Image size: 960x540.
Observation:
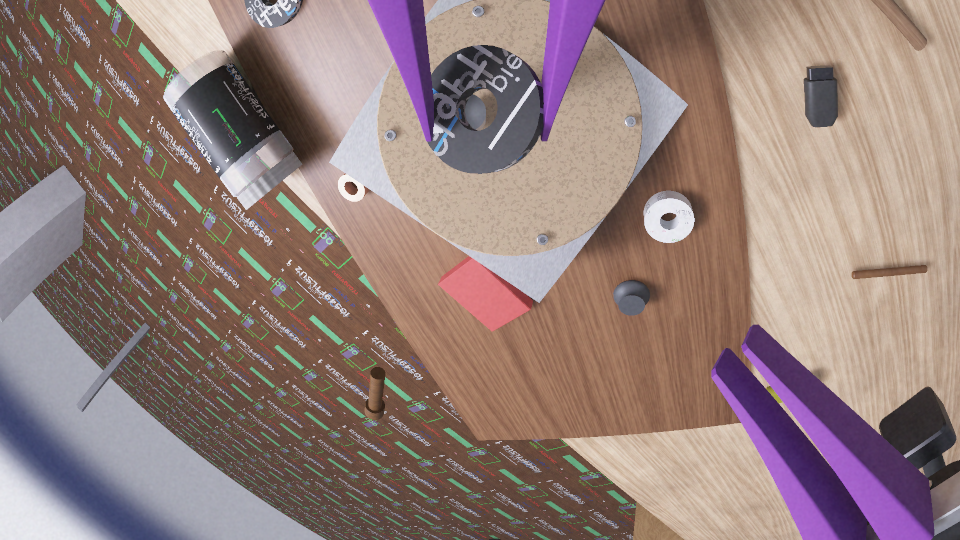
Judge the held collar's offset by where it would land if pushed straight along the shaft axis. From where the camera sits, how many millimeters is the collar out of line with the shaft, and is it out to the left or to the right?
7 mm, to the right

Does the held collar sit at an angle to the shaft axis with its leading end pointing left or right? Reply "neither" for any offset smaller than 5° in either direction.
Right

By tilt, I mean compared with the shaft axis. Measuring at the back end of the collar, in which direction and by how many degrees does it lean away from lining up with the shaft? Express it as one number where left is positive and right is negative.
+25°

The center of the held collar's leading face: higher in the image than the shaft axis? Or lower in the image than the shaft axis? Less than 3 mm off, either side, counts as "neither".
neither
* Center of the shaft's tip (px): x=466, y=112
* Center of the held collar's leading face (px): x=484, y=110
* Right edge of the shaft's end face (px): x=486, y=112
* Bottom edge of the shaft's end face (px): x=466, y=131
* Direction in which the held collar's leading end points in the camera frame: [0.42, -0.25, 0.87]
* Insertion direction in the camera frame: [0.00, -0.32, 0.95]
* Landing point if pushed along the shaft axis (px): x=484, y=111
